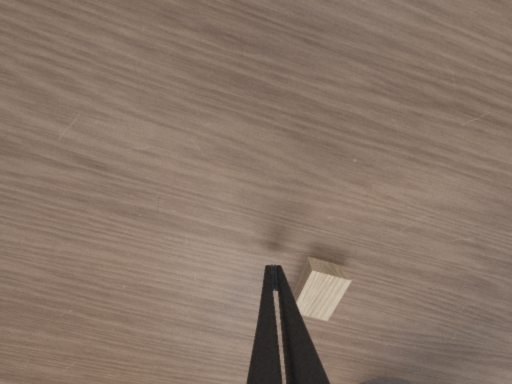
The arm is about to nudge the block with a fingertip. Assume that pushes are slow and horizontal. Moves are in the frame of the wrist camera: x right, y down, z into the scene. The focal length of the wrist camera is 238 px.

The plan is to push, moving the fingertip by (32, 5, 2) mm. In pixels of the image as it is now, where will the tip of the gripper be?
(322, 274)

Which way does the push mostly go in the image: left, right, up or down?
right

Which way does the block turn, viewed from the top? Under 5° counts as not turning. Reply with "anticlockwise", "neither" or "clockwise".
clockwise

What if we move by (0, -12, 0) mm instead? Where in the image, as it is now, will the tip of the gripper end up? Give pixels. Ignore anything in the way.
(273, 249)

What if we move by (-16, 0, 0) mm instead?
(247, 267)
